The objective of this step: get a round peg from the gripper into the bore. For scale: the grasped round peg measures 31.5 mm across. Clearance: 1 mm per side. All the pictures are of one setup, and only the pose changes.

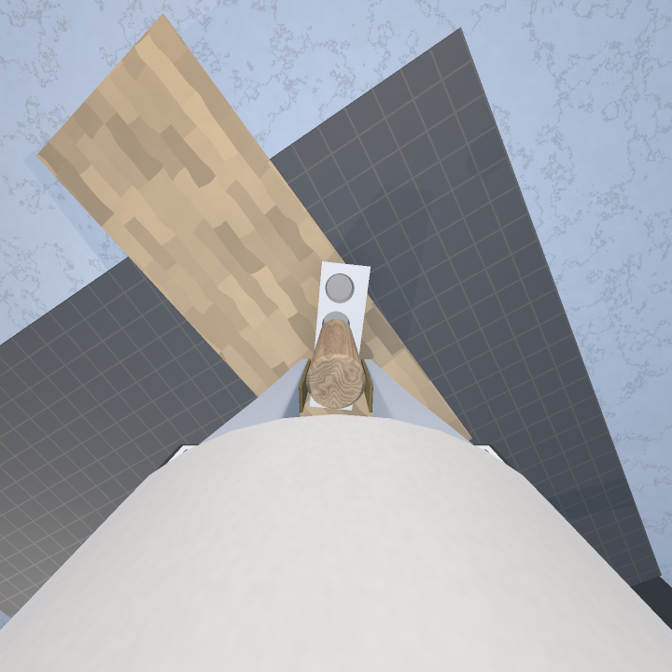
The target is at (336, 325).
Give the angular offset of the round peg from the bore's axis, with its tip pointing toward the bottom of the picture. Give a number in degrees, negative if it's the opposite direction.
0
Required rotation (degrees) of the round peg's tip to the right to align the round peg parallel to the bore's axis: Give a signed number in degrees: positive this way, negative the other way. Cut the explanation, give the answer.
0
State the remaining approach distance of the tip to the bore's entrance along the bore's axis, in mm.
Unclear when looking along the axis: about 33 to 62 mm. A look from the side would settle it.

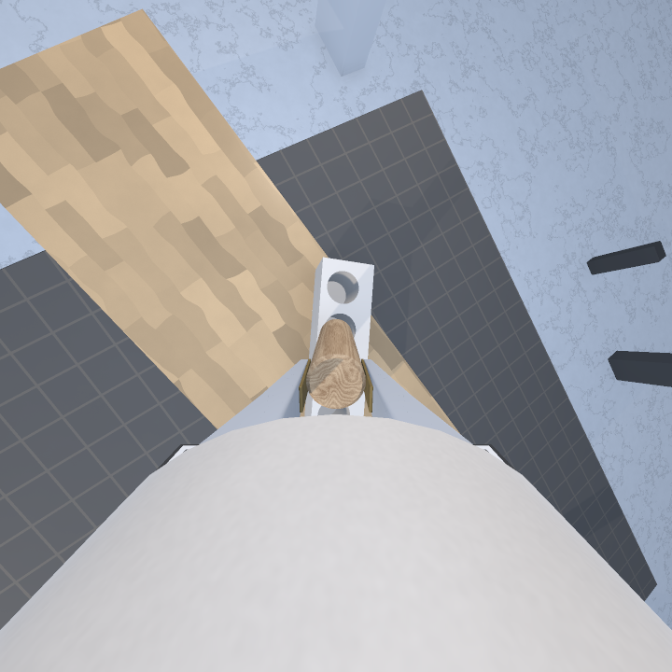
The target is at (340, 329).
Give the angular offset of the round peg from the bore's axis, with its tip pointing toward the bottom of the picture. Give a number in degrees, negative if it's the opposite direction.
-13
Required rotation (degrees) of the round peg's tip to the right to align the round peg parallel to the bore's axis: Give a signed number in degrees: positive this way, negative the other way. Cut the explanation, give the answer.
-13
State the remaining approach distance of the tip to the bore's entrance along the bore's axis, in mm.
Unclear when looking along the axis: about 0 to 16 mm. A look from the side would settle it.

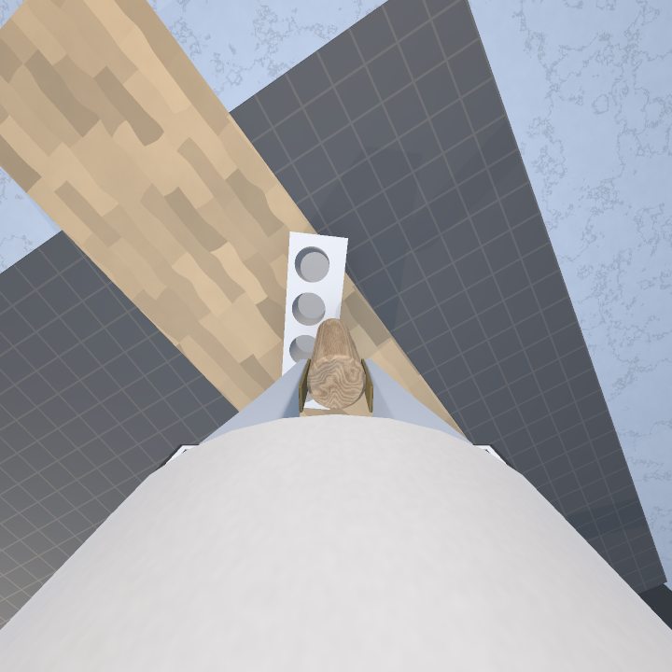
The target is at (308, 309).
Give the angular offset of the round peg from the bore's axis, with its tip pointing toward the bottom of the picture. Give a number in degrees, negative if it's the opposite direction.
-1
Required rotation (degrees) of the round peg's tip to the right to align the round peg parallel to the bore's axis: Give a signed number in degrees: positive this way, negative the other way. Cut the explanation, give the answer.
0
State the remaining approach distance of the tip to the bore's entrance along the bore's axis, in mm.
Unclear when looking along the axis: about 0 to 21 mm. A look from the side would settle it.

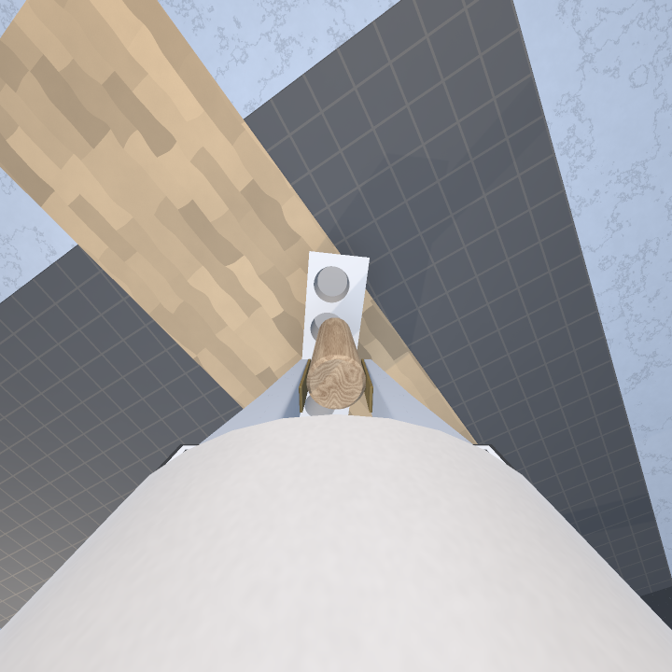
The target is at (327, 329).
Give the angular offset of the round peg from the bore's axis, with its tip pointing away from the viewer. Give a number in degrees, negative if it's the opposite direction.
2
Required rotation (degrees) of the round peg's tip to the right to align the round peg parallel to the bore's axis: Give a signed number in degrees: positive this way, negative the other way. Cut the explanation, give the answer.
1
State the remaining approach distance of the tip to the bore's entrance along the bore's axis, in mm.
Unclear from this far: about 0 to 12 mm. A closer look would settle it.

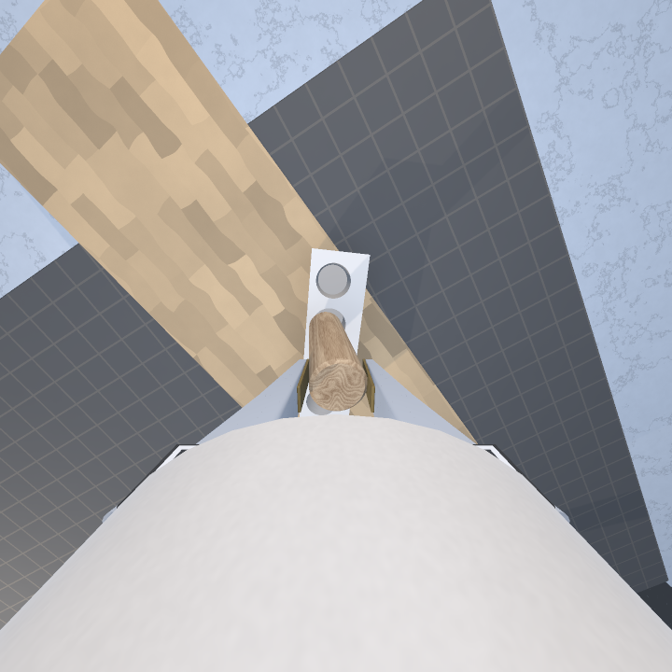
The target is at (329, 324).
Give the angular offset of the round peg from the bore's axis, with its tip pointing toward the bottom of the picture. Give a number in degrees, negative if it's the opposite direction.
-4
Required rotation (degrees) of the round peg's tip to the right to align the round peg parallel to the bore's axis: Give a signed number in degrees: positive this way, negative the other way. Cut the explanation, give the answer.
4
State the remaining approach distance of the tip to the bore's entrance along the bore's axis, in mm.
Unclear when looking along the axis: about 0 to 19 mm. A look from the side would settle it.
